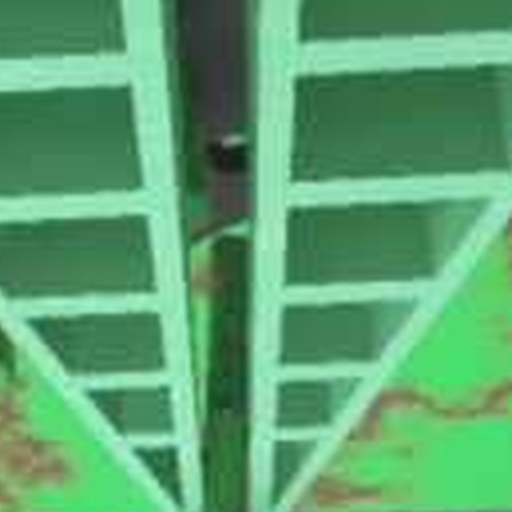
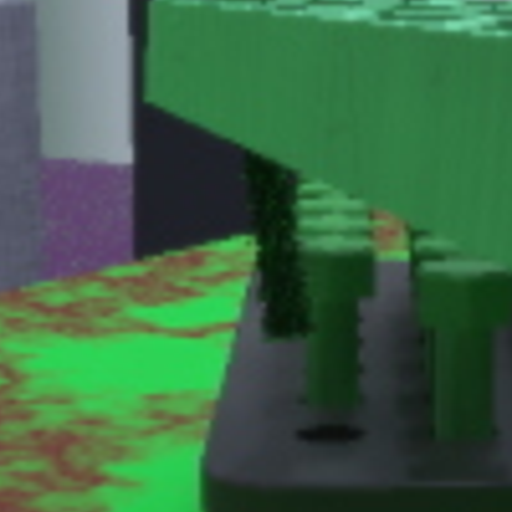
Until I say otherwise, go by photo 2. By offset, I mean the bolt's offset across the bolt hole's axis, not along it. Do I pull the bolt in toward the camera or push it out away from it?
Pull it in toward the camera, 2.8 mm.
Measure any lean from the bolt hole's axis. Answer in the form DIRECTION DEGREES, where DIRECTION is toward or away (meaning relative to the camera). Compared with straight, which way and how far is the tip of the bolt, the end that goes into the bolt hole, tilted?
toward 7
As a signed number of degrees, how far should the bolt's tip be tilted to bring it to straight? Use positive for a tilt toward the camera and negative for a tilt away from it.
-7°
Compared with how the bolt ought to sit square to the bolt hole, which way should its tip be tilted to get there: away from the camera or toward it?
Away from the camera
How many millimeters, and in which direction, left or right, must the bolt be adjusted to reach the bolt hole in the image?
4.0 mm, right
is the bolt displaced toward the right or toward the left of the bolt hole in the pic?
toward the left
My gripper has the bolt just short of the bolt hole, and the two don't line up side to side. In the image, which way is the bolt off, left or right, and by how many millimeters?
Left, 4.0 mm
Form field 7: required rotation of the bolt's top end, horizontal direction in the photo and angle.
Right, 7°
